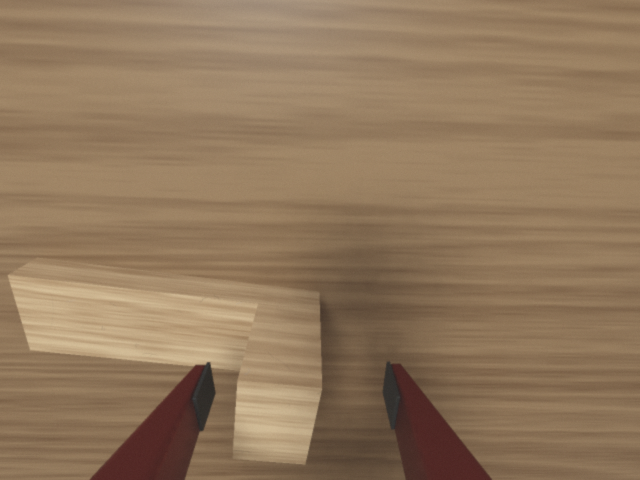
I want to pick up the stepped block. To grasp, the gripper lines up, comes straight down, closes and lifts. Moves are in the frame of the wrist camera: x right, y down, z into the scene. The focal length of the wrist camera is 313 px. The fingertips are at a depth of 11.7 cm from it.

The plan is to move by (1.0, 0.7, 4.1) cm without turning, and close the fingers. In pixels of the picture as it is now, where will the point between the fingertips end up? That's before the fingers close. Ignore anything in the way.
(323, 355)

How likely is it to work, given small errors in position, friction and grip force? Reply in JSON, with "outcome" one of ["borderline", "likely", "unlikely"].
{"outcome": "unlikely"}

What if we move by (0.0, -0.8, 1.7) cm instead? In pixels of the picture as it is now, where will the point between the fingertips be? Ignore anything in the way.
(302, 340)

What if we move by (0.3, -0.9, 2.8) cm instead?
(310, 330)

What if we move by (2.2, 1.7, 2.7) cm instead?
(350, 388)

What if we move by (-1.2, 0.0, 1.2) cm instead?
(273, 364)

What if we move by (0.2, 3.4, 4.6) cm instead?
(309, 403)

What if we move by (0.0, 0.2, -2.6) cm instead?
(292, 423)
